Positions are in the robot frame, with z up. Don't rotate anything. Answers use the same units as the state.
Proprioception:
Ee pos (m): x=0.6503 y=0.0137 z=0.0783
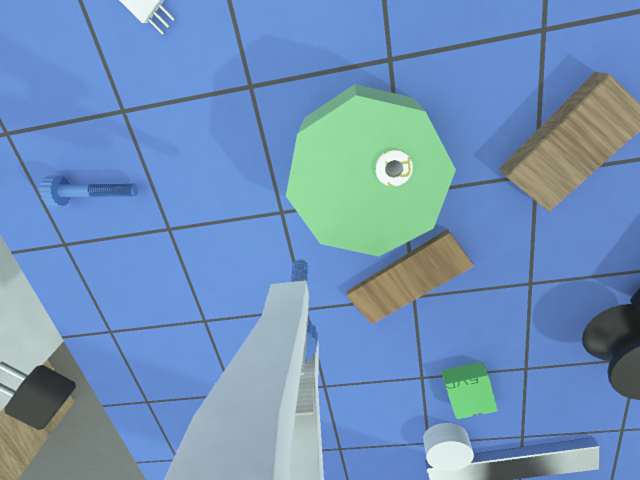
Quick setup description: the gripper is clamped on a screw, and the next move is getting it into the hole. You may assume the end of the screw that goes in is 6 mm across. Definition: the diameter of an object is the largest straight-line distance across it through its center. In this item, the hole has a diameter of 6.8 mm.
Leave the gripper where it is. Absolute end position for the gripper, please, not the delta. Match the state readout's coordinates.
x=0.6503 y=0.0137 z=0.0783
